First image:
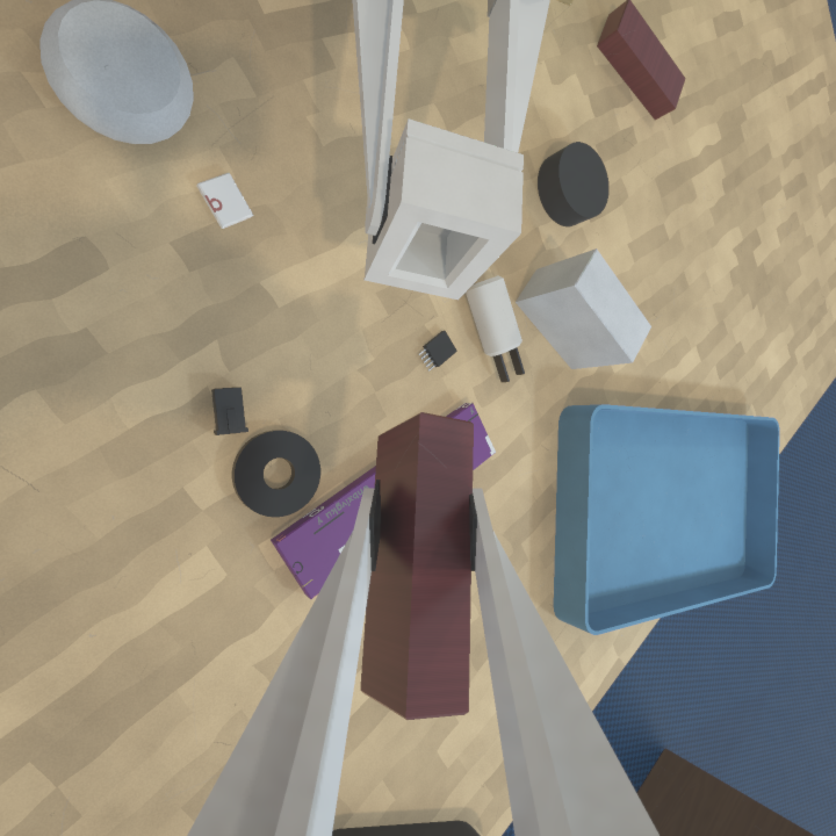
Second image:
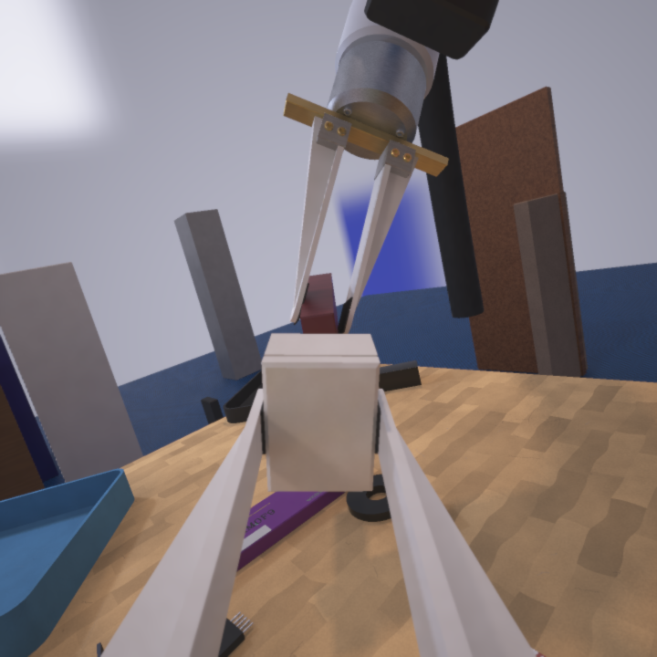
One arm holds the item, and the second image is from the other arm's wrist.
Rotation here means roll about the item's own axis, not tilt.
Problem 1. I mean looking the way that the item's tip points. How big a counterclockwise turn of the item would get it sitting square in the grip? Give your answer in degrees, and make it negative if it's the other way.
27
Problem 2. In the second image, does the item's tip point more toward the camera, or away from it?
Toward
